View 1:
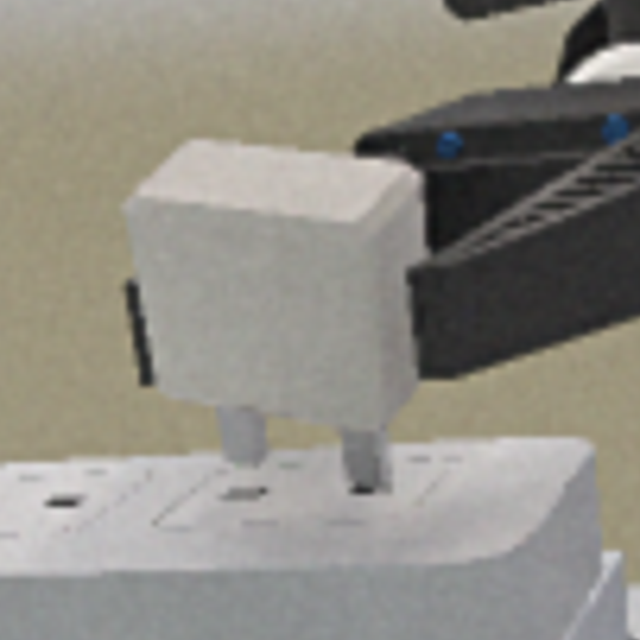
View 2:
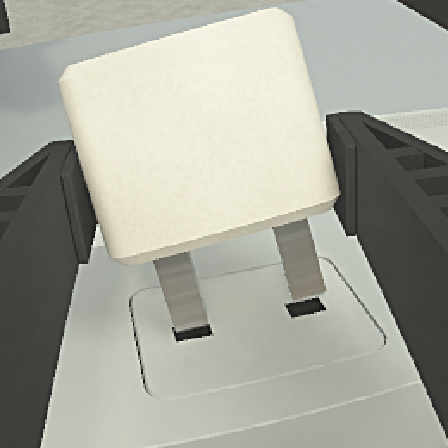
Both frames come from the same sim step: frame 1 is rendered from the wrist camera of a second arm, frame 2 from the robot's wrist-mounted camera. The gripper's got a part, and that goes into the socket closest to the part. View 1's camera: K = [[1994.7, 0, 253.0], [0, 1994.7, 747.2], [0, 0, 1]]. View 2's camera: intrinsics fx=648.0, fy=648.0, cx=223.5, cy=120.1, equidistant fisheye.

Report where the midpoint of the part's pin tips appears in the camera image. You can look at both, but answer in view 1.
(307, 471)
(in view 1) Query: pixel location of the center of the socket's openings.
(307, 491)
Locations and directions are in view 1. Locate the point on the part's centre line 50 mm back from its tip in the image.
(270, 185)
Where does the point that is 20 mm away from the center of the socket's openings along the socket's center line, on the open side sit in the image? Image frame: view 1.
(290, 369)
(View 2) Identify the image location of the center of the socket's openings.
(249, 319)
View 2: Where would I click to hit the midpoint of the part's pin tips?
(251, 311)
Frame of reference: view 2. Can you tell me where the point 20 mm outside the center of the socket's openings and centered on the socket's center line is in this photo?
(242, 227)
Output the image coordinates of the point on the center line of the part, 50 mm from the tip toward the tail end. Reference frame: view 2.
(175, 45)
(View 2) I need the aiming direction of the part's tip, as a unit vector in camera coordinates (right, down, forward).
[0.27, 0.96, 0.05]
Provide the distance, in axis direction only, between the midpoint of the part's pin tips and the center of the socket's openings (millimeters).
3.0 mm
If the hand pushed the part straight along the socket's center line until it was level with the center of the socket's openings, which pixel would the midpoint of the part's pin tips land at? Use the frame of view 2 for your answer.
(252, 323)
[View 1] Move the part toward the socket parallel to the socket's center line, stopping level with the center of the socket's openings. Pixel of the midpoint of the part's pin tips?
(309, 488)
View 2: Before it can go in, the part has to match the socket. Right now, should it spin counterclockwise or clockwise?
counterclockwise
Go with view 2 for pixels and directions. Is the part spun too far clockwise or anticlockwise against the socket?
clockwise
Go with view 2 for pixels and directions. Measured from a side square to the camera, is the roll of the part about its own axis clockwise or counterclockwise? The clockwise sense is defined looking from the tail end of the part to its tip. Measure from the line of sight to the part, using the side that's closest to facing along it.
clockwise
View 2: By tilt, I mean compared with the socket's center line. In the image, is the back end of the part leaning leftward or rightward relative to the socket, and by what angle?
Leftward, 11°
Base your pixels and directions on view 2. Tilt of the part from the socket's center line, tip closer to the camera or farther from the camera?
closer
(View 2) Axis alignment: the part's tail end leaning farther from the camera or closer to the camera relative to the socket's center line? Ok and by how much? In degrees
farther, 16 degrees
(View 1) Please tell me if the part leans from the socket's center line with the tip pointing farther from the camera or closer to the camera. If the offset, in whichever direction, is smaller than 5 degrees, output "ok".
farther
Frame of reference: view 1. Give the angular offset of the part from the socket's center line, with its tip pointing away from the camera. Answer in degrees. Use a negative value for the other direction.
20
